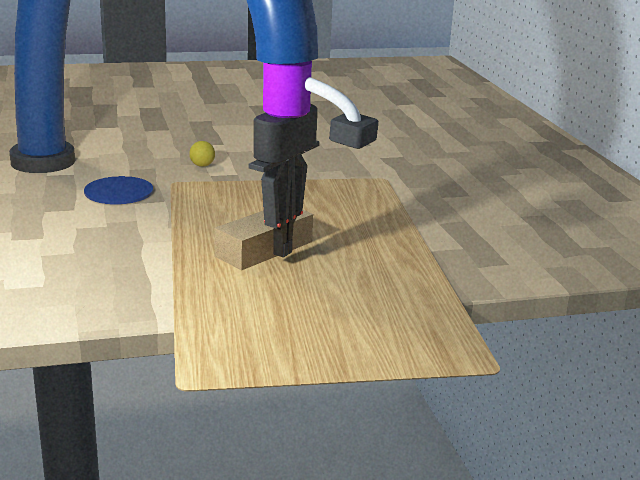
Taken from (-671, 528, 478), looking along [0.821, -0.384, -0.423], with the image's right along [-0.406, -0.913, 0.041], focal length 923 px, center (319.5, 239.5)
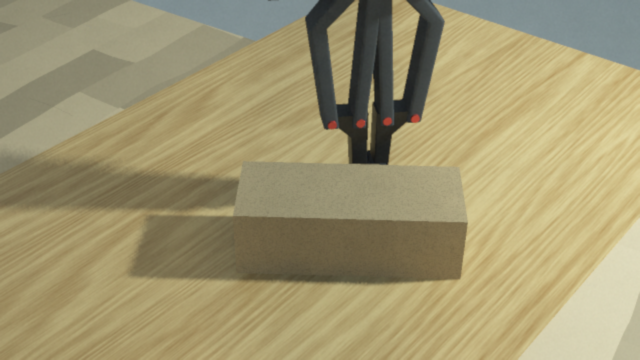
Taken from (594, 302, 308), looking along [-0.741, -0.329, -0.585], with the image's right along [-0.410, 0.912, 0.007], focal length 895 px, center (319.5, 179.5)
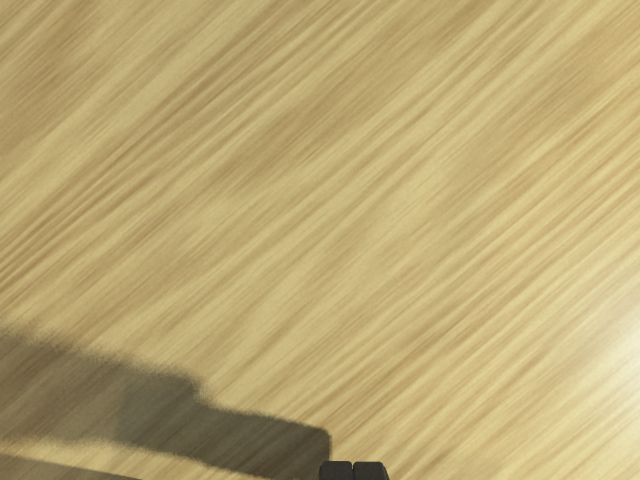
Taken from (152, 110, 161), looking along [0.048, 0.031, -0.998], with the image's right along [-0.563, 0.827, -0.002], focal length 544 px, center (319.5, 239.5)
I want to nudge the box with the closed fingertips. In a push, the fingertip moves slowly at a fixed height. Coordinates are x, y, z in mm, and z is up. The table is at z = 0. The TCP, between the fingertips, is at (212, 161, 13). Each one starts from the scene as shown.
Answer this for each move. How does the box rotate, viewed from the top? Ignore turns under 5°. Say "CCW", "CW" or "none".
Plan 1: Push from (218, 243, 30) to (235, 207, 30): none
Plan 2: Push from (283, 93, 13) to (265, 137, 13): none
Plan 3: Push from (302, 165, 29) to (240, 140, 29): CW
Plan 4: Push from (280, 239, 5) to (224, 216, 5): CCW
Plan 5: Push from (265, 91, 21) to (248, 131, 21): CW
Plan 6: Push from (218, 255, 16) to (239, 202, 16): none
